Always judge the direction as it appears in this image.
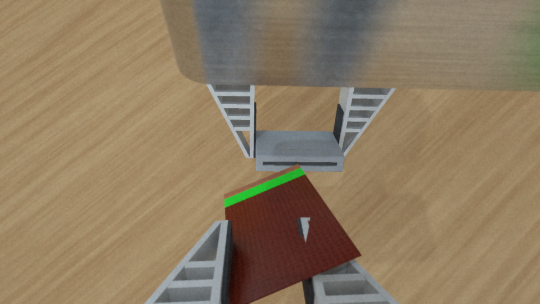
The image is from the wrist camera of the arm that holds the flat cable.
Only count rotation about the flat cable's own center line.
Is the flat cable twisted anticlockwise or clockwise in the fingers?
anticlockwise
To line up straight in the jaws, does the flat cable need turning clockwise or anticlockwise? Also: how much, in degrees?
20° clockwise
